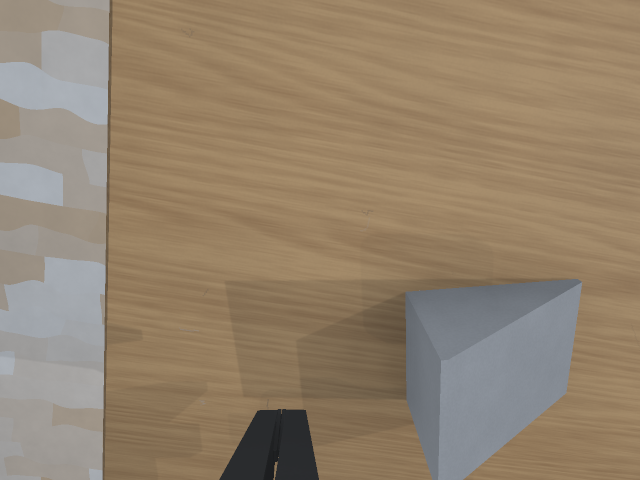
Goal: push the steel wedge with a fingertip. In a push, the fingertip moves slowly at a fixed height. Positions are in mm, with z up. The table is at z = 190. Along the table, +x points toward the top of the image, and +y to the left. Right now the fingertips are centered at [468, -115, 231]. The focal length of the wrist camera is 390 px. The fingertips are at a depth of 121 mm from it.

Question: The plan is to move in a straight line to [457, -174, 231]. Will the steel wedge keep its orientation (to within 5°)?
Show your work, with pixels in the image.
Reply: The push goes from [282, 414] to [467, 439].
In the image, it goes mostly right.
The center of mass is at [478, 367]. Projected to the push's height, it's at [511, 417].
The push's line passes below the center of mass.
Pushing right, below the center of mass, turns it counterclockwise.
Answer: No
